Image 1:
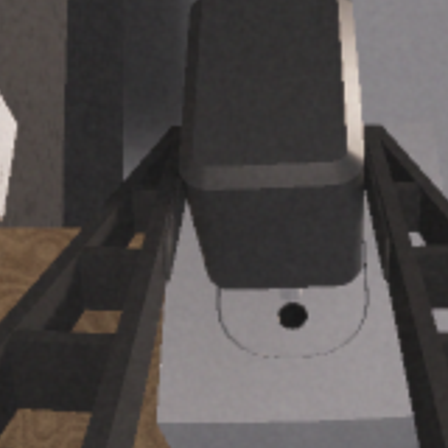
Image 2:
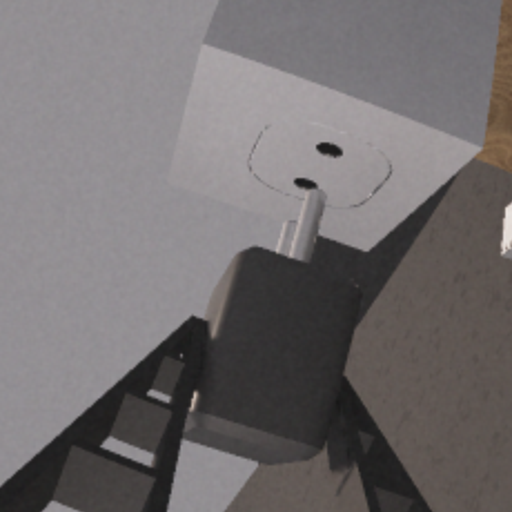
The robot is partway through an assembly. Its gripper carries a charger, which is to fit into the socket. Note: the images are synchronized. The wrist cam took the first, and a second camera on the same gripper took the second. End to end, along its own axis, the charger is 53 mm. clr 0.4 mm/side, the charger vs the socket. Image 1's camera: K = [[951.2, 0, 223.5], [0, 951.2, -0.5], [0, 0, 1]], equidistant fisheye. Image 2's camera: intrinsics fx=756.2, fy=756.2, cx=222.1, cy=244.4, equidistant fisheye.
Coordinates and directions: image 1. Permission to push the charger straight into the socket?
Yes. It's lined up and straight, so guide it straight in.
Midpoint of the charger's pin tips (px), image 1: (290, 247)
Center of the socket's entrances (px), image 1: (292, 272)
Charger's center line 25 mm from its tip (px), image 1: (281, 175)
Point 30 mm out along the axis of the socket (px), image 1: (283, 192)
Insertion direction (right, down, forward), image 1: [0.11, 0.69, 0.71]
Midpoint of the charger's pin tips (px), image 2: (305, 209)
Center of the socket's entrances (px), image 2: (317, 168)
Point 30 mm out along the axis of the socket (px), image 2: (282, 293)
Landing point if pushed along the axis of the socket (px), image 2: (316, 167)
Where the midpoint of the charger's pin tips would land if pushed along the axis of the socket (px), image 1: (292, 272)
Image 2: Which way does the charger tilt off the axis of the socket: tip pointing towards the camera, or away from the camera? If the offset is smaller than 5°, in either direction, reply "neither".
neither
